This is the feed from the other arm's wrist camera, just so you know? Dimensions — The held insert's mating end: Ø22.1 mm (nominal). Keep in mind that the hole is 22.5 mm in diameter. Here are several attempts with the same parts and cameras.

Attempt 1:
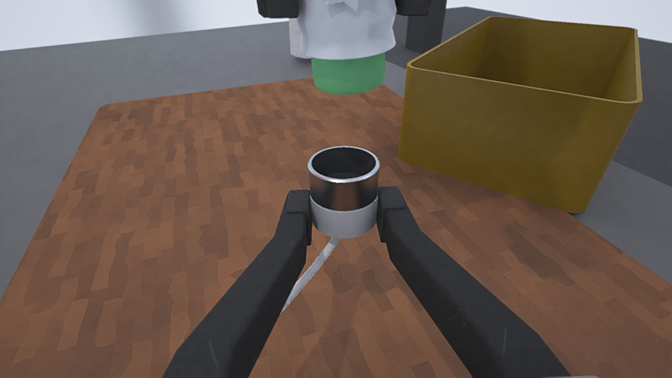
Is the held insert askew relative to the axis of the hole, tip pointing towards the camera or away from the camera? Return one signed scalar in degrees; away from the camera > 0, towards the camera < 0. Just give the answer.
+3
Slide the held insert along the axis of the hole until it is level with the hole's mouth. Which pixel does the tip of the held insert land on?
(349, 156)
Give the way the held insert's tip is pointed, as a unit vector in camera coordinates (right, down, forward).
[0.07, 0.80, 0.59]
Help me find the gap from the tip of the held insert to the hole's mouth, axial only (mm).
26.5 mm

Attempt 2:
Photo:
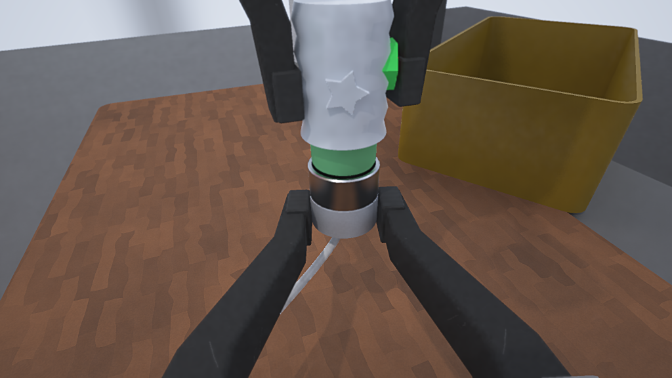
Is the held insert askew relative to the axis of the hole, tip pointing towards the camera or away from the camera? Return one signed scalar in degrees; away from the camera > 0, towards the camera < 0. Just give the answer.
0
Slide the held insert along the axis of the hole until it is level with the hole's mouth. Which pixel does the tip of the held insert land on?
(343, 161)
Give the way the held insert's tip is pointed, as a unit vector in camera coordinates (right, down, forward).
[0.02, 0.83, 0.56]
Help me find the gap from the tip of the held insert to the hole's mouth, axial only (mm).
0.8 mm

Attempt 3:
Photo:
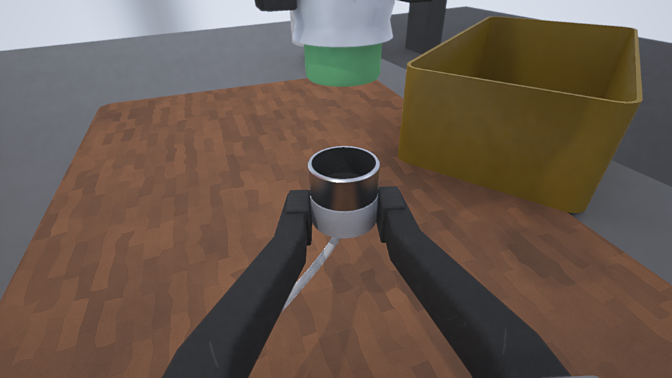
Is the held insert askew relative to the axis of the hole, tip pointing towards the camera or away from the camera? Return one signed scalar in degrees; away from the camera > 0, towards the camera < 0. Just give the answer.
0
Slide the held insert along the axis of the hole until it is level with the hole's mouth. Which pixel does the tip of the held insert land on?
(343, 161)
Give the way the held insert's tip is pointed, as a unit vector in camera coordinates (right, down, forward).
[0.02, 0.83, 0.55]
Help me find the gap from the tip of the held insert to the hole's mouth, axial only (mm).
29.5 mm
